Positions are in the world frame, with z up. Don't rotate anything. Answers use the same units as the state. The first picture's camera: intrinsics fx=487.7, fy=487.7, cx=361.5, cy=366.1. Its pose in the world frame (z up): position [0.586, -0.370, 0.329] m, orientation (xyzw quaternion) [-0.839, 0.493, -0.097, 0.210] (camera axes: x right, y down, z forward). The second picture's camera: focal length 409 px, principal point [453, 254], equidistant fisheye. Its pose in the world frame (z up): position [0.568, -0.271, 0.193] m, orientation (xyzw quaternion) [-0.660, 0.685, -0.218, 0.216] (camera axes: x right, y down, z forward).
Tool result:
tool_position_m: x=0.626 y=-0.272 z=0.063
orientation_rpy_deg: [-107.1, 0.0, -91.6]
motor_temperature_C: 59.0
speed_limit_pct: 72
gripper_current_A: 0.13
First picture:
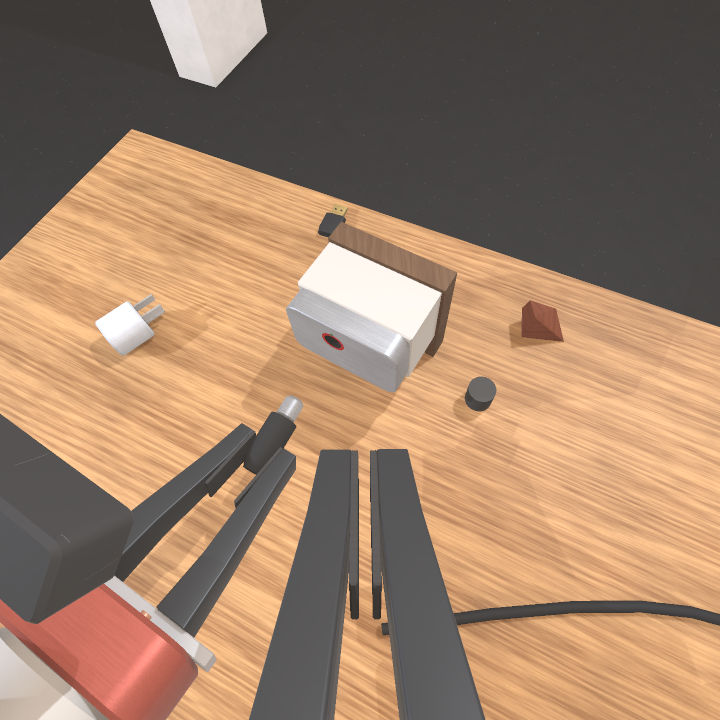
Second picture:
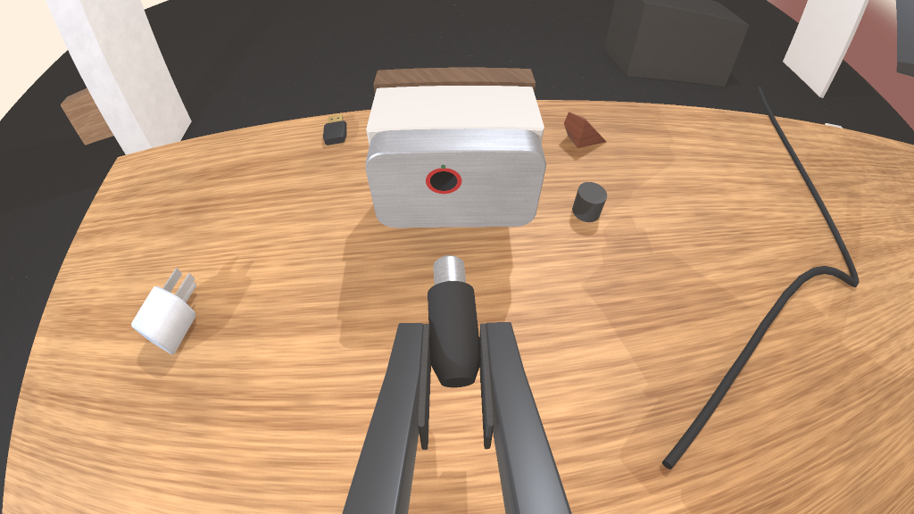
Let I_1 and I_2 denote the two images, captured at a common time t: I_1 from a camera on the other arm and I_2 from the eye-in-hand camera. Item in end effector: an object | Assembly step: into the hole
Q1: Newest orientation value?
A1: [-107.1, 0.0, -91.6]

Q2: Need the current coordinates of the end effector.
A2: x=0.626 y=-0.272 z=0.063
